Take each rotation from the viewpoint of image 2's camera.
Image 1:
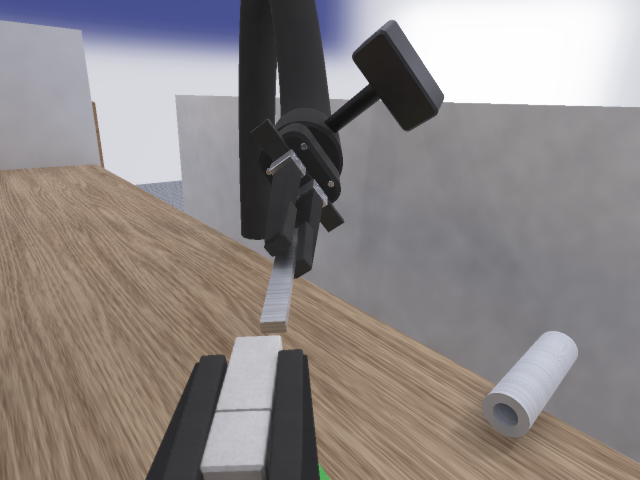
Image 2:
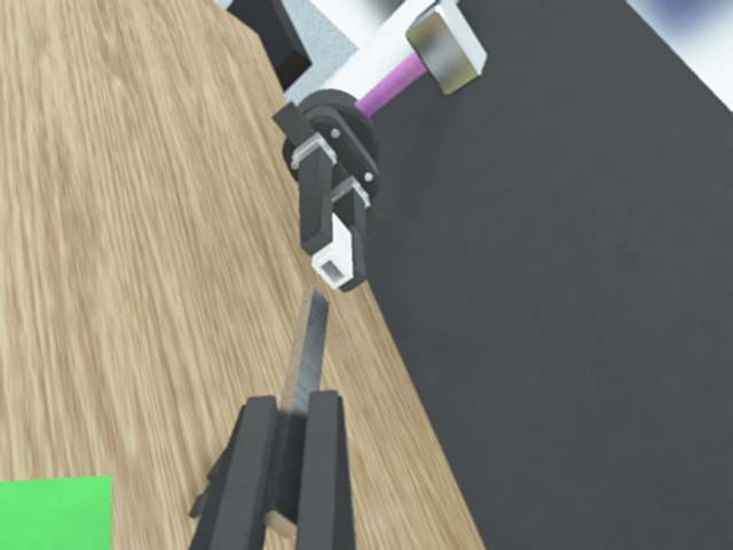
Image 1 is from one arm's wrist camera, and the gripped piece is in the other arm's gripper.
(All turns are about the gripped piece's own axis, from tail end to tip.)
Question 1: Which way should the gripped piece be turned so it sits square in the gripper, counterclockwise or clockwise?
Clockwise
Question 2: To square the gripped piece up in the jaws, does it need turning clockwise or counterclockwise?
Clockwise
